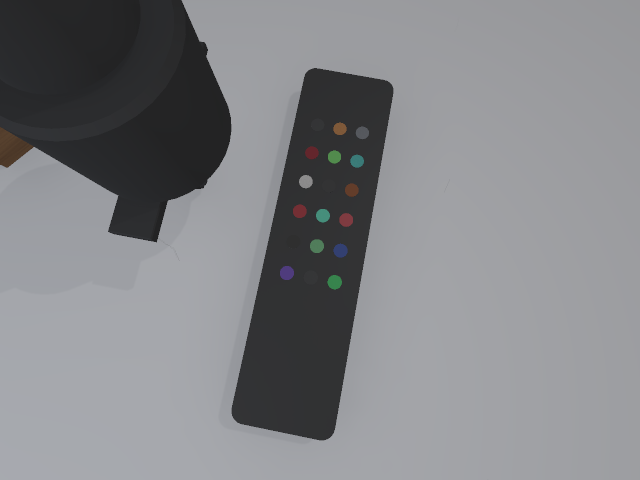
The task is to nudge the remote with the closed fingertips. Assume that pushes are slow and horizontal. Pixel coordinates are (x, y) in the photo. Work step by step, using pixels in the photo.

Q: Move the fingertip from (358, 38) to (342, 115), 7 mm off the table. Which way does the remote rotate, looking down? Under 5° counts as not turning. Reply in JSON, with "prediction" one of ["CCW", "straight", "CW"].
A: Center of mass: (318, 241)
The line of the push goes through the center of mass.
That leaves almost no lever to turn it.
Answer: {"prediction": "straight"}
